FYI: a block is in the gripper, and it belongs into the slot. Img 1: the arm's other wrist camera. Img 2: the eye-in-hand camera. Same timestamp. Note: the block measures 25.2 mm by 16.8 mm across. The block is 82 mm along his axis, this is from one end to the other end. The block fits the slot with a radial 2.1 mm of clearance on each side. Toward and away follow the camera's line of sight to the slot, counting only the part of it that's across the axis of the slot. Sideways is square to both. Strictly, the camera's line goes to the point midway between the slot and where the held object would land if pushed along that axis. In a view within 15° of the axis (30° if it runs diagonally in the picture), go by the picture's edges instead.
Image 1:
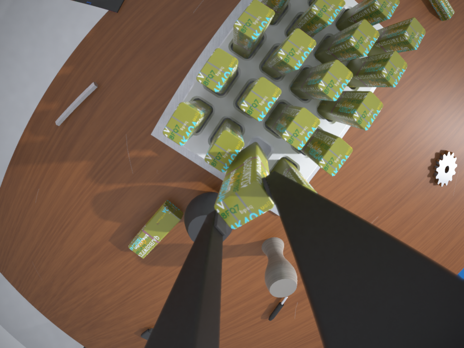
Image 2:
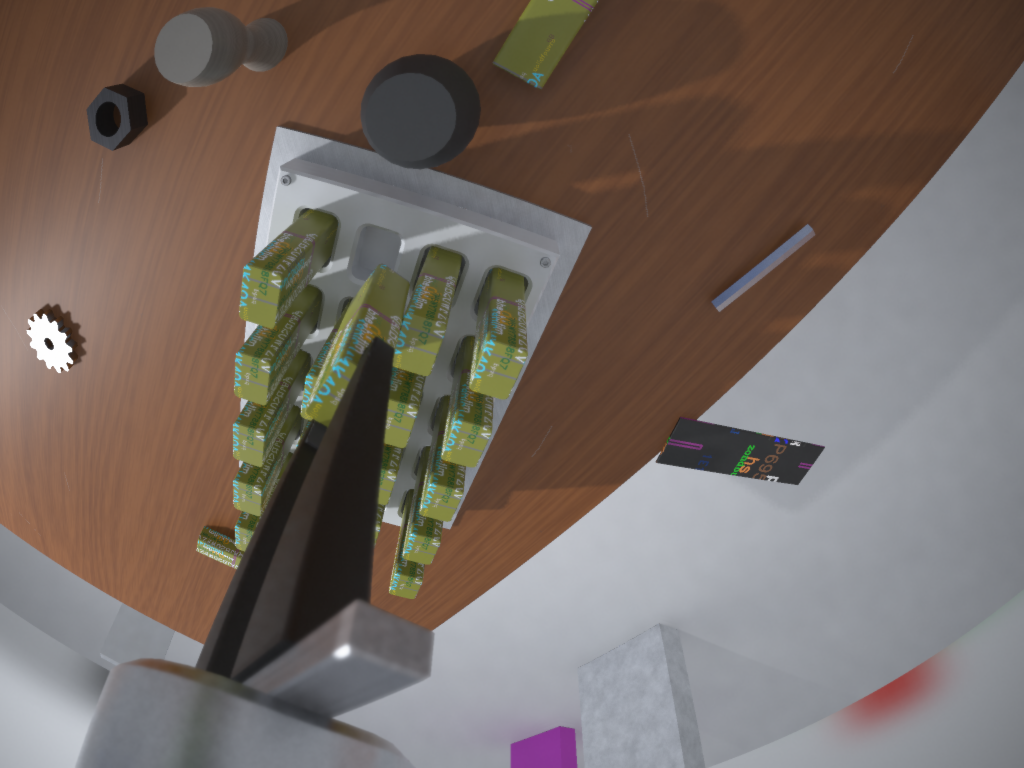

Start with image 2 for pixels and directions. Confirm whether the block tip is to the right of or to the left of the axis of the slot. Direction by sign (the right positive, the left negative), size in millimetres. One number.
10.3
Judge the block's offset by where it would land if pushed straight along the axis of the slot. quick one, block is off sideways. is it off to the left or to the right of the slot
to the right
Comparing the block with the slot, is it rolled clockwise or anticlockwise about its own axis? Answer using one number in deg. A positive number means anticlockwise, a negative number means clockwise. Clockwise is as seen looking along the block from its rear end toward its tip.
-20.2
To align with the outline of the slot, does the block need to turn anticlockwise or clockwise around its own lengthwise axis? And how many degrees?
Anticlockwise, 20.2°
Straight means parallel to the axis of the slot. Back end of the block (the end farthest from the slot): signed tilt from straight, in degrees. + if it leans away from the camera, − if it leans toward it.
-5.0°
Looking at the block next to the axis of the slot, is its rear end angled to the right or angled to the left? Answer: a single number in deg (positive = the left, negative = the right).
-2.7
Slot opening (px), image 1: [255, 154]
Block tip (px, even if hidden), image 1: [249, 157]
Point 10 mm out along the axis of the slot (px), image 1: [256, 157]
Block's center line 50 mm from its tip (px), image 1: [246, 181]
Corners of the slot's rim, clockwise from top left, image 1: [255, 135], [273, 148], [255, 173], [237, 161]
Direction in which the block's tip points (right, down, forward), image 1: [0.10, -0.34, 0.94]
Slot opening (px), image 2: [374, 258]
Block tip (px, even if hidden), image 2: [379, 293]
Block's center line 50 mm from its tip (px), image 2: [361, 348]
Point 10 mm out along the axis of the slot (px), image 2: [370, 265]
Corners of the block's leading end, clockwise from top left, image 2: [380, 262], [410, 283], [379, 324], [350, 304]
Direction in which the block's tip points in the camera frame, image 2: [-0.09, -0.53, 0.84]
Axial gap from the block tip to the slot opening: 33.7 mm
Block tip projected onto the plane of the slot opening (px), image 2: [394, 264]
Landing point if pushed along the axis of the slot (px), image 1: [246, 148]
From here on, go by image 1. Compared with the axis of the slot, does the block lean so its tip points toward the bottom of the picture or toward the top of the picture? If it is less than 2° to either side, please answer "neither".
neither
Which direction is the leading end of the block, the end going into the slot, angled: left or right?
right
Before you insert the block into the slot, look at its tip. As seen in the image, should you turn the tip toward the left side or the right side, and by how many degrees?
The left side, 5.6 degrees
